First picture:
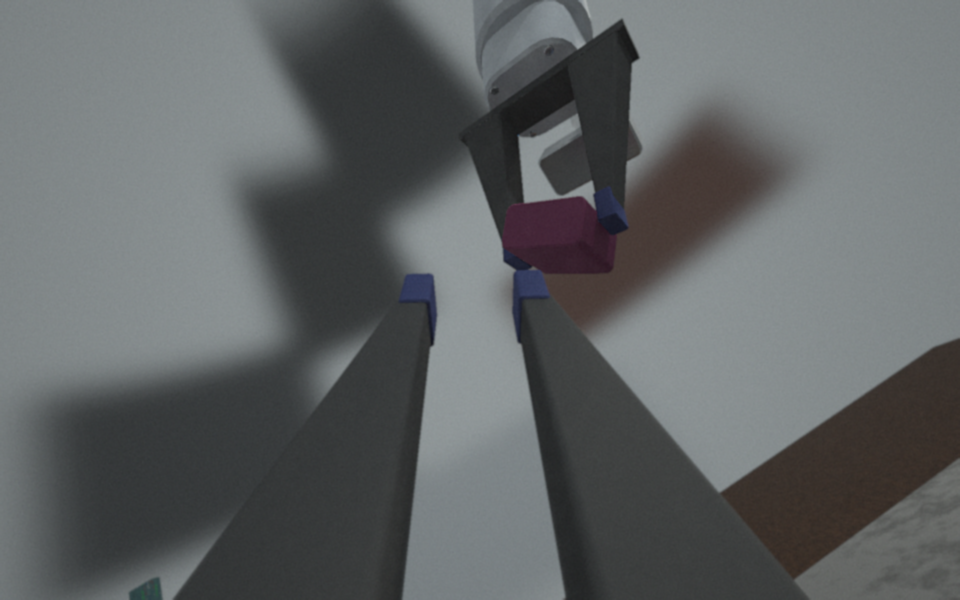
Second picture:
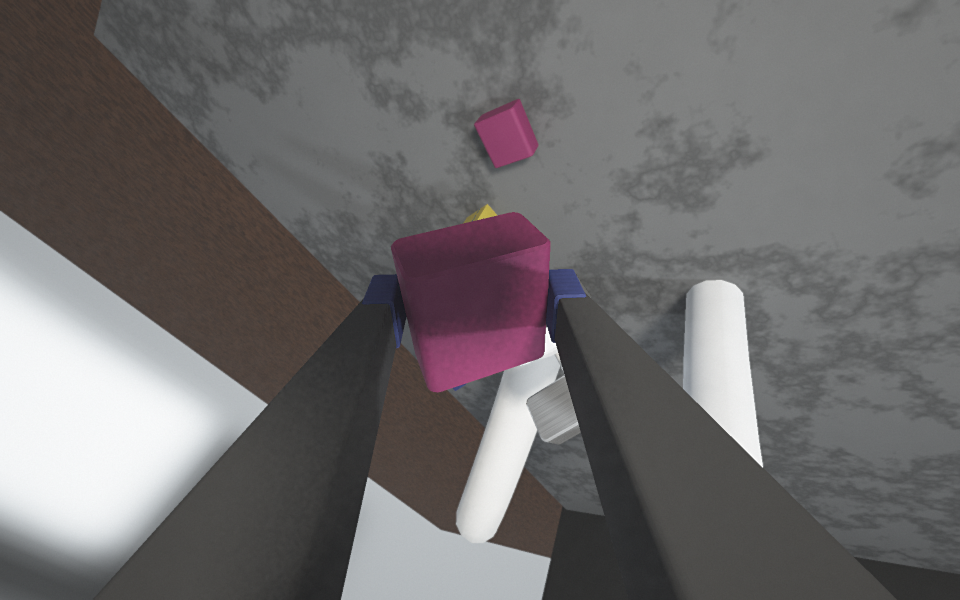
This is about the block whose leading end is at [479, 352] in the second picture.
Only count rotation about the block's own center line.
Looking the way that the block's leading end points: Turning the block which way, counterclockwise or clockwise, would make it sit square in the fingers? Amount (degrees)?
19 degrees clockwise
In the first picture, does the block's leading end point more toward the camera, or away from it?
toward
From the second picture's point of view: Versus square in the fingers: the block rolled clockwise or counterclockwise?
counterclockwise
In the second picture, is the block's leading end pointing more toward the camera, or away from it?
away
